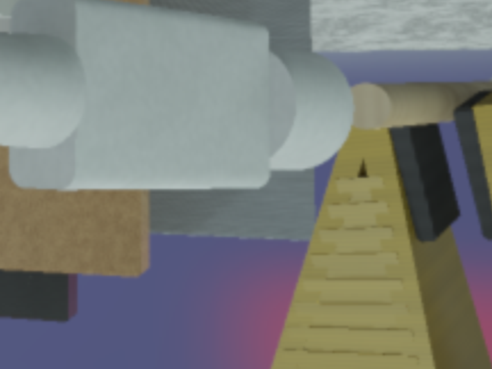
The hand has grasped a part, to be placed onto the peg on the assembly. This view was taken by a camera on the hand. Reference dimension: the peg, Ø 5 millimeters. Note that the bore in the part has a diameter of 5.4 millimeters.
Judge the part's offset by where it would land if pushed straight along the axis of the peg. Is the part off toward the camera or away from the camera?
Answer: toward the camera
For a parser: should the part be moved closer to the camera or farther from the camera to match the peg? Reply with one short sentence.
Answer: It should be moved farther from the camera.
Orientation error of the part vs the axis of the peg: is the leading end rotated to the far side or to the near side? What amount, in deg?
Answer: Near side, 7.0°
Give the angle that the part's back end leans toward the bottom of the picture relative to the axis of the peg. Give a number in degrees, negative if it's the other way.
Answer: -4.0
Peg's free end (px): x=365, y=106
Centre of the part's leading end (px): x=294, y=109
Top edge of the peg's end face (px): x=363, y=83
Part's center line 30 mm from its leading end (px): x=83, y=94
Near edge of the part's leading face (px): x=355, y=105
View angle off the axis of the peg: 19.5°
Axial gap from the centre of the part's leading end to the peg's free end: 20.0 mm
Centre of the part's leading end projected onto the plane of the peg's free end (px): x=373, y=105
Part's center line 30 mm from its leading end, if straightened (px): x=125, y=118
